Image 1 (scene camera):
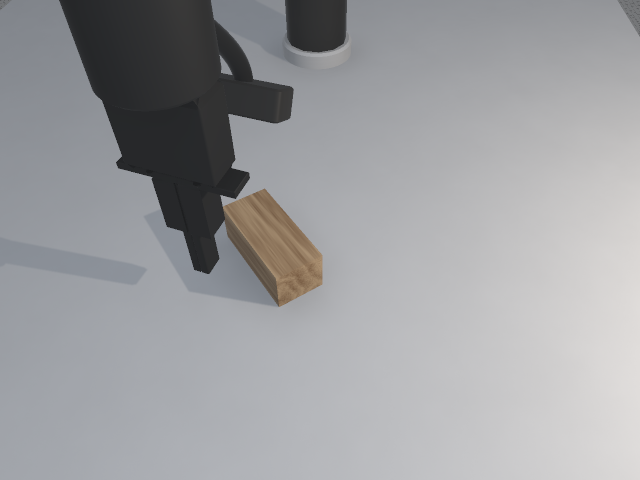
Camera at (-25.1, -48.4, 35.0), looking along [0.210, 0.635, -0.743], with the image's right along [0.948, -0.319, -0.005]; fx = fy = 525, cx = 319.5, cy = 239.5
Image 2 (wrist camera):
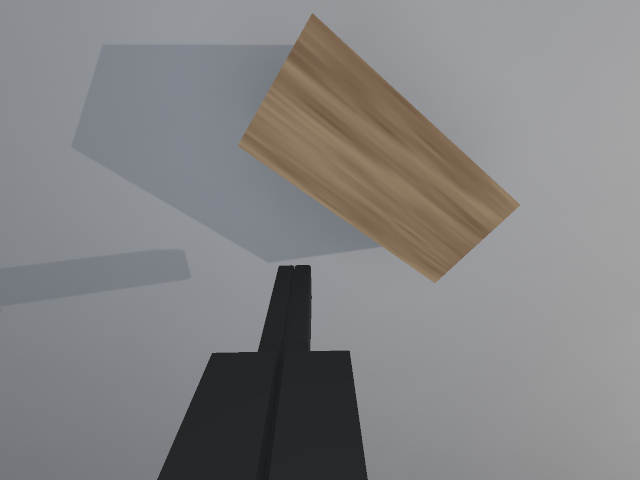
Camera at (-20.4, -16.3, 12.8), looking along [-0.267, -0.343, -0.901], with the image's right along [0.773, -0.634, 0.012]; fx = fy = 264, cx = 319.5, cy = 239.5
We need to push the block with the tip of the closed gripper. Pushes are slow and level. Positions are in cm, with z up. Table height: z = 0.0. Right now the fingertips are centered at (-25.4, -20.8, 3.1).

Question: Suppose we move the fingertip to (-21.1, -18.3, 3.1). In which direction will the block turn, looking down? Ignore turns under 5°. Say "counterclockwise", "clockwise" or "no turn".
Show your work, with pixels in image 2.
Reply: The push goes from (295, 280) to (339, 173).
In image 2, it goes mostly up.
The center of mass is at (375, 166). Projected to the push's height, it's at (382, 173).
The push's line passes left of the center of mass.
Pushing up, left of the center of mass, turns it clockwise.
Answer: clockwise

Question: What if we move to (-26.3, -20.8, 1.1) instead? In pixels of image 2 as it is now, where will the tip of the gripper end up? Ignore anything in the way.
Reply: (285, 267)
